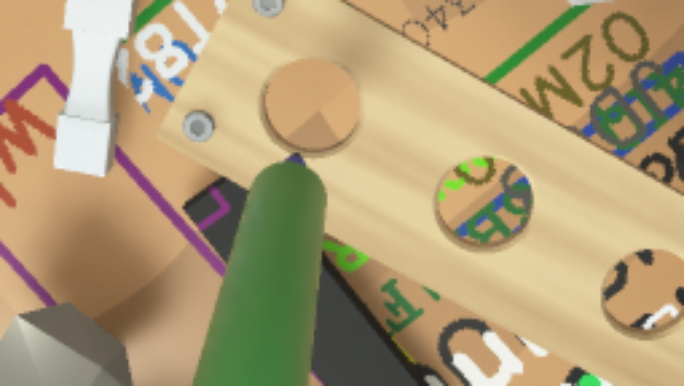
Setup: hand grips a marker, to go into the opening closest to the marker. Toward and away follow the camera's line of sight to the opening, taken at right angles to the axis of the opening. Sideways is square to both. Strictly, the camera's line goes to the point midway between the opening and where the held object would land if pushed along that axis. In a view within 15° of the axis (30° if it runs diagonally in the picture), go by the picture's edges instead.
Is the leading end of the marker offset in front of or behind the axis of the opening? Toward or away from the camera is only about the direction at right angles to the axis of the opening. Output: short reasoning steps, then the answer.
Leading end at (296, 155), opening at (311, 107)
Gap along the axis ≈ 0.2 mm
Pushed straight in, it lands at (296, 155)
Its miss has a component of 50.3 px away from the viewer
Scale that way ≈ 6.04 px/mm
Offset = 50.3 / 6.04 = 8.3 mm
Answer: behind
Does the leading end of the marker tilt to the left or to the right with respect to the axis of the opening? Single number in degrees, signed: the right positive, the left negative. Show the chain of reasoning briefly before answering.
Leading end at (296, 155)
50 mm back along its center line: (274, 268)
If it were straight, that would be at (258, 265)
The difference has a component of 16.1 px to the right
At about 8.24 px/mm, that's 16.1 / 8.24 = 2.0 mm
Its rear end leans asin(2.0 / 50) = 2° that way, so its leading end points to the left
Answer: -2
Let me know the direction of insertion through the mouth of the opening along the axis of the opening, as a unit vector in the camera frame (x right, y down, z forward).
[0.00, -0.17, 0.99]
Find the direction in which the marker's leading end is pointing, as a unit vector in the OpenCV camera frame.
[-0.04, -0.18, 0.98]
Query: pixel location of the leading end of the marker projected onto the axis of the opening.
(311, 107)
